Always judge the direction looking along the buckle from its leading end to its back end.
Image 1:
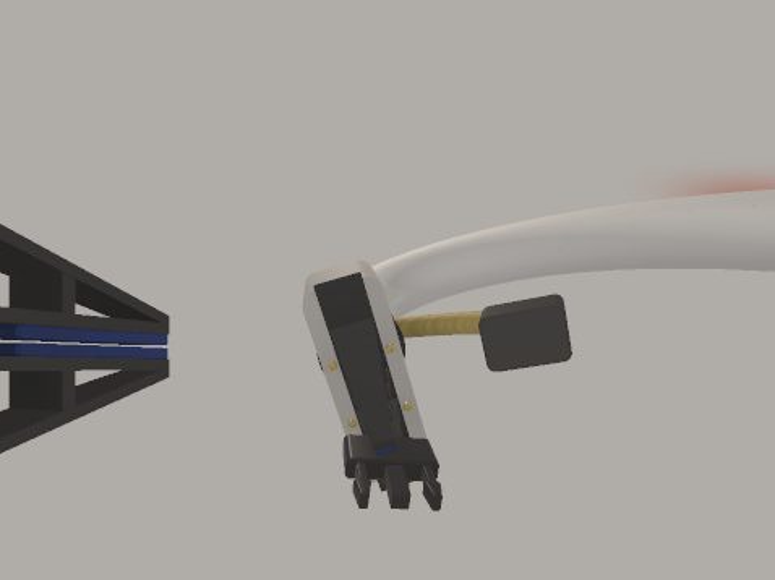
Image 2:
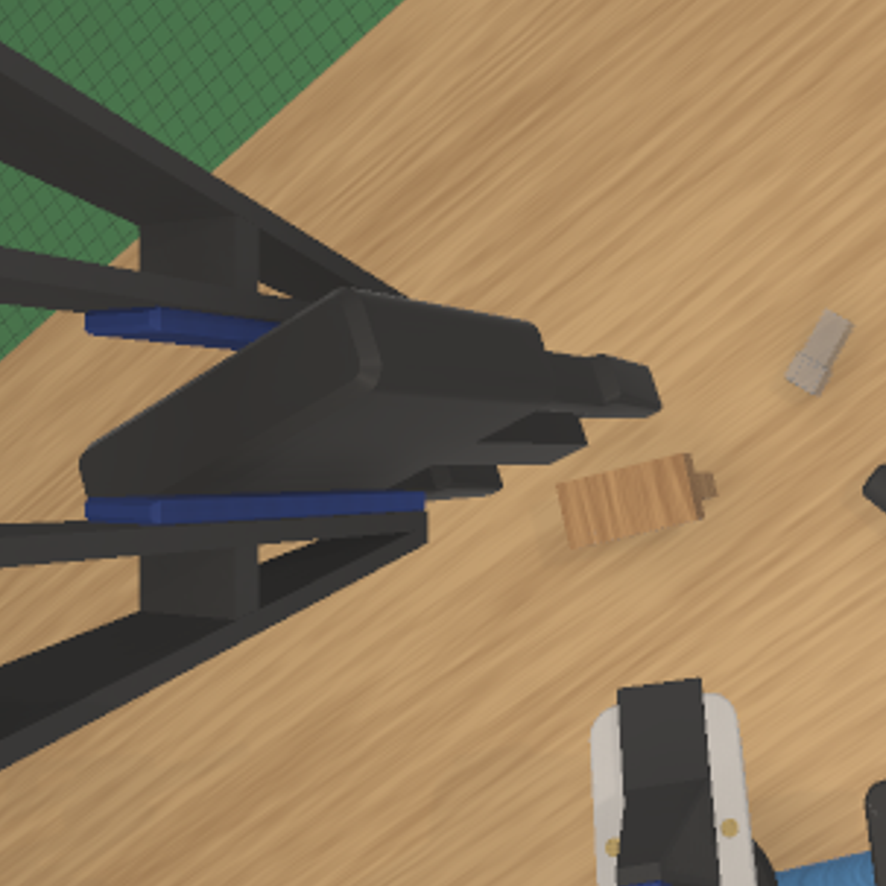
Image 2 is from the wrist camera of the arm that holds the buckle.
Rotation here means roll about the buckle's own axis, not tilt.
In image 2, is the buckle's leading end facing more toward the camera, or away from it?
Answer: away
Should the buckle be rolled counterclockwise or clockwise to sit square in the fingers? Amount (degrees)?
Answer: 23 degrees counterclockwise
